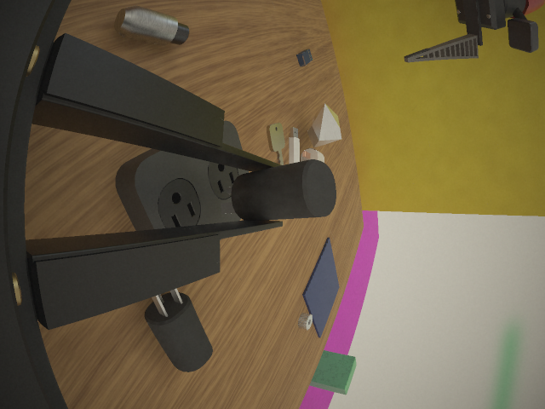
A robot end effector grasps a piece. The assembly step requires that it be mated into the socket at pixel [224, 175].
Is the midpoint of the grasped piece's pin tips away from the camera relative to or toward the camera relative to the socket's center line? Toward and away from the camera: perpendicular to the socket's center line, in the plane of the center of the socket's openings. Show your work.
Leading end at (229,200), socket at (224,175)
Gap along the axis ≈ 7.4 mm
Pushed straight in, it lands at (220,199)
Its miss has a component of 3.9 px toward the camera
Scale that way ≈ 1.03 px/mm
Offset = 3.9 / 1.03 = 3.8 mm
So: toward
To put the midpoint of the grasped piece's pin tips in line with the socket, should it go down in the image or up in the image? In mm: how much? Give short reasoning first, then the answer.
Leading end at (229,200), socket at (224,175)
Gap along the axis ≈ 7.4 mm
Pushed straight in, it lands at (220,199)
Its miss has a component of 24.8 px down in the image
Scale that way ≈ 1.56 px/mm
Offset = 24.8 / 1.56 = 15.9 mm
So: up, 15.9 mm
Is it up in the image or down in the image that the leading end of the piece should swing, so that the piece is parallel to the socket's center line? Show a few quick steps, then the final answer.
Leading end at (229,200)
50 mm back along its center line: (295,191)
If it were straight, that would be at (303,202)
The difference has a component of 11.7 px up in the image
At about 1.97 px/mm, that's 11.7 / 1.97 = 5.9 mm
Its rear end leans asin(5.9 / 50) = 7° that way, so its leading end points down in the image
So: up
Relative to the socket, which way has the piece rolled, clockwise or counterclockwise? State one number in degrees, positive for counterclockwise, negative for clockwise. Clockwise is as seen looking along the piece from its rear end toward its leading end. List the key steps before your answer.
Across its leading end, its midline runs from (228,187) to (230,213)
Matched to the socket, that would run from (223,188) to (234,211)
So it's rolled about 30° clockwise
So: -30
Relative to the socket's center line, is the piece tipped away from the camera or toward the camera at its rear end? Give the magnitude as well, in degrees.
toward, 9°
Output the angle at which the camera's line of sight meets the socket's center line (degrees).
49°
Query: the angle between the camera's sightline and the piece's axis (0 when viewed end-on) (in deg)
41°
